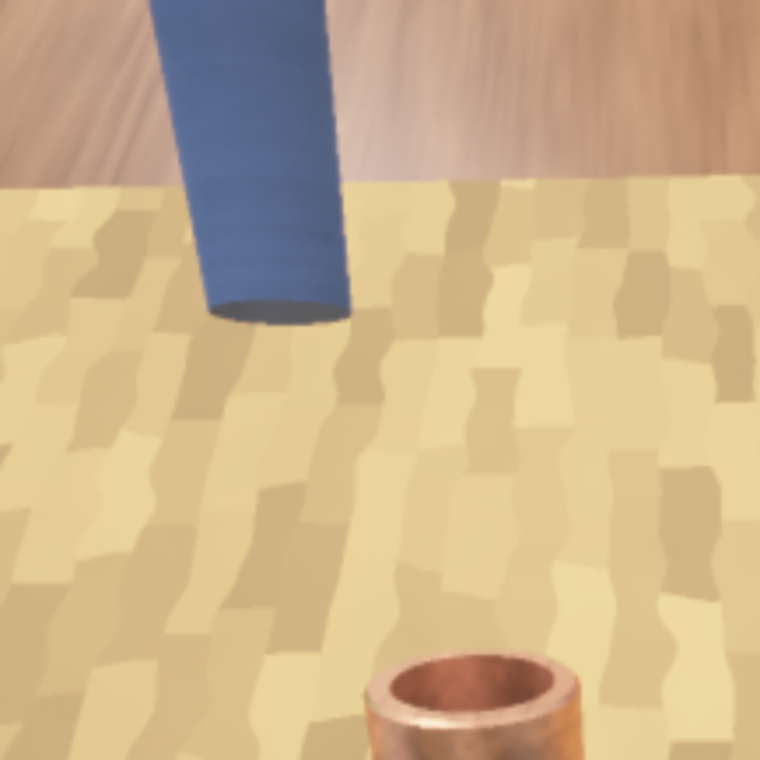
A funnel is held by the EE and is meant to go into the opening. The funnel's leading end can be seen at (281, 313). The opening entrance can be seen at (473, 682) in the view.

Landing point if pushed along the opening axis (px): (337, 676)
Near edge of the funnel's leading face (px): (275, 299)
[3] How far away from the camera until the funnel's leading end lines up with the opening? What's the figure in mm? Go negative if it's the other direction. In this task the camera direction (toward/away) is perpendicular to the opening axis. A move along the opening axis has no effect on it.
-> -3.6
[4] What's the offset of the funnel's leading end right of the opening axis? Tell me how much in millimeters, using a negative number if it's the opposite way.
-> -9.8
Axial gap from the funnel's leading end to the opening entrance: 25.3 mm
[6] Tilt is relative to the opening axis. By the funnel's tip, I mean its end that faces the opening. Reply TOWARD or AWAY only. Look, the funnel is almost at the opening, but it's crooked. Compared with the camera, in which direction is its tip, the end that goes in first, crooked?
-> TOWARD
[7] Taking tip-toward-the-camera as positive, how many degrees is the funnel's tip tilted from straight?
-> 15 degrees
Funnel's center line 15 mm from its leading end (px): (245, 56)
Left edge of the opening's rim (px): (389, 688)
